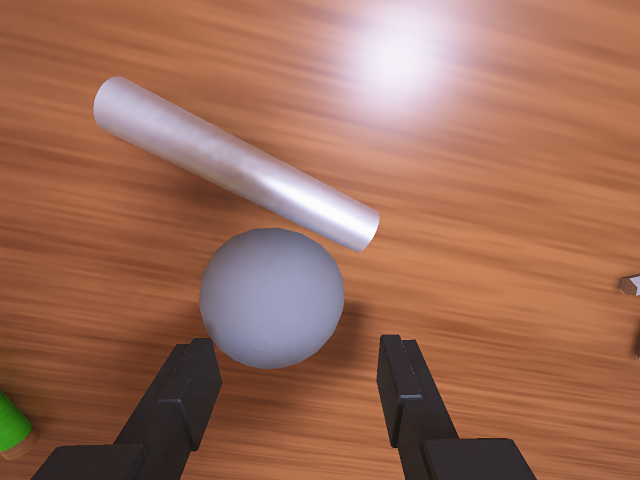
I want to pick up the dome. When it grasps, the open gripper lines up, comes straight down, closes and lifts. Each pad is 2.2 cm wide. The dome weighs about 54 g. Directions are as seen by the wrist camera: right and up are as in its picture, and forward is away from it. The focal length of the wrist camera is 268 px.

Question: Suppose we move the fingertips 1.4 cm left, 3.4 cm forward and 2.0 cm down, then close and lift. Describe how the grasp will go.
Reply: It slips out as the fingers close.

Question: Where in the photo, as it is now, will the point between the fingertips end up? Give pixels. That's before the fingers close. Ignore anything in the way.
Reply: (276, 369)

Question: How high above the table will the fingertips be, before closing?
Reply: 1.4 cm

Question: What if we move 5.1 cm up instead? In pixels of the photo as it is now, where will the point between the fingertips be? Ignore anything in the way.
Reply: (297, 227)

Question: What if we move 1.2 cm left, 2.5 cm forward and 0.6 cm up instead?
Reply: (277, 324)
